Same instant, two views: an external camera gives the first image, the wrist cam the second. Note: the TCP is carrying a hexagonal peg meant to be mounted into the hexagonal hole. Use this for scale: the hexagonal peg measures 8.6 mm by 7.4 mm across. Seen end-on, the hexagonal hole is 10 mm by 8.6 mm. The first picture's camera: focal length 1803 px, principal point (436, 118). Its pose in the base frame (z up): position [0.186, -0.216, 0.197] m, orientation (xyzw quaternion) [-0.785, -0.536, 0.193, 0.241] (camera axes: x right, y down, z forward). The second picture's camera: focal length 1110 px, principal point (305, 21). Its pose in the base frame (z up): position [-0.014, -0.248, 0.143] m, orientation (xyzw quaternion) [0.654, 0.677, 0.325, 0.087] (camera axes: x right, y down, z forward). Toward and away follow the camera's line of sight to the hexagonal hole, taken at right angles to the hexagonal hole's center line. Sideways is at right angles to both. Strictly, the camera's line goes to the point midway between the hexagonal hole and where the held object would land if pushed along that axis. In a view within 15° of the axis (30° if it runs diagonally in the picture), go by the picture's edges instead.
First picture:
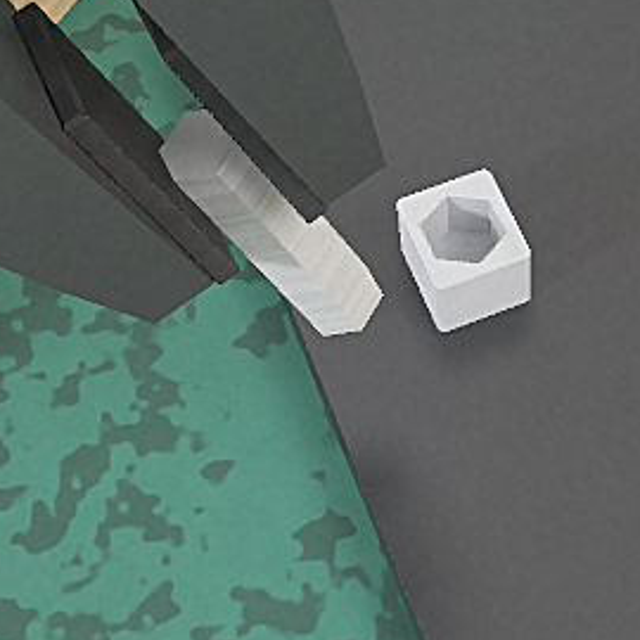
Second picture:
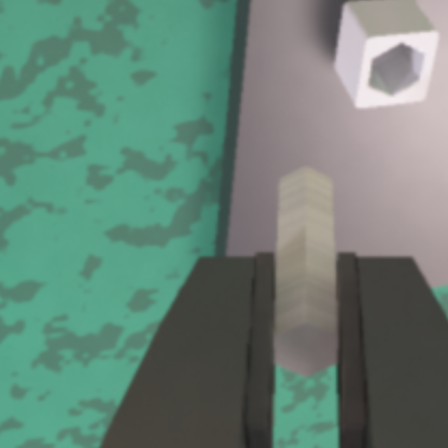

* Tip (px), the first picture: (345, 301)
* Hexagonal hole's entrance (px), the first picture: (462, 228)
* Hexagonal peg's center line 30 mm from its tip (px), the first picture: (207, 150)
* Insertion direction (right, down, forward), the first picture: [0.04, 0.59, 0.81]
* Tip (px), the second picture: (305, 191)
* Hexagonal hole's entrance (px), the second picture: (396, 70)
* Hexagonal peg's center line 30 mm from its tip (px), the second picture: (305, 341)
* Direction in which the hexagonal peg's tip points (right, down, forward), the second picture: [0.00, -0.46, 0.89]
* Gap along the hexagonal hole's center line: 12 mm
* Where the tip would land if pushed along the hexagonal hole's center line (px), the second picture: (281, 138)
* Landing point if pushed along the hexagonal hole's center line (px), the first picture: (354, 356)
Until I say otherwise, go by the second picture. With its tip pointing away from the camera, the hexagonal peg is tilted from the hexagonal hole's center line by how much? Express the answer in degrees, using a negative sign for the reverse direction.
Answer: 15.0
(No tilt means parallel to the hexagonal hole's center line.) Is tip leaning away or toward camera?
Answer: away
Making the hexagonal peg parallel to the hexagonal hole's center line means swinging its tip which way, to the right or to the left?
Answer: Left
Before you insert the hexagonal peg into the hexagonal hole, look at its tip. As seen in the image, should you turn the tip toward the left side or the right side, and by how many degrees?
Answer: The left side, 13.0 degrees
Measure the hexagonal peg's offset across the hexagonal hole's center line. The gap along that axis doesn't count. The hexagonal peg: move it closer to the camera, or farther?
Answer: Closer
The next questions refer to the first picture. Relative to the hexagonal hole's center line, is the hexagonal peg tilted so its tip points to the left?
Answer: No
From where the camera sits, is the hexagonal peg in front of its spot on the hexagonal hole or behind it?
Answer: in front
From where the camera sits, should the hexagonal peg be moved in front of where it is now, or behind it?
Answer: behind
